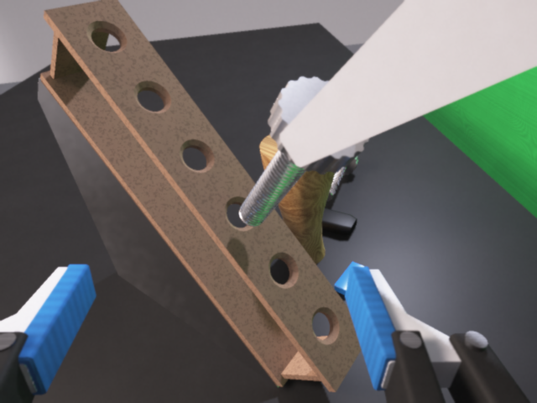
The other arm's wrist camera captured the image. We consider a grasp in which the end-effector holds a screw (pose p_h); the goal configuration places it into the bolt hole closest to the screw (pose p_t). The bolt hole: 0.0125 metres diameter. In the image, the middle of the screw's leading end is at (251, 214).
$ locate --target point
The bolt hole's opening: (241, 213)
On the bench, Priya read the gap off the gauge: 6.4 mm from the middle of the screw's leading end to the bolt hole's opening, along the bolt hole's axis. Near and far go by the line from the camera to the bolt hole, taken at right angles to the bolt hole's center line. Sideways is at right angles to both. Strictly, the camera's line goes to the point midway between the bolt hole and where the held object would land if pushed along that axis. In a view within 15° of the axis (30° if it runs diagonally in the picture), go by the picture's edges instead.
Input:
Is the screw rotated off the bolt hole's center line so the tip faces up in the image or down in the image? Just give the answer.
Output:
down

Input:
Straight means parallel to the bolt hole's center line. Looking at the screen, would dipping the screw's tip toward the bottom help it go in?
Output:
No

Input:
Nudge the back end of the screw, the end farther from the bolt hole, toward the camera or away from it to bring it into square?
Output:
Away from it
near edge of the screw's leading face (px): (242, 221)
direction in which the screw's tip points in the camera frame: [-0.35, 0.44, 0.83]
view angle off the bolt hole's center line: 33.8°
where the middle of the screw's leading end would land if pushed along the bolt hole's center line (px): (244, 219)
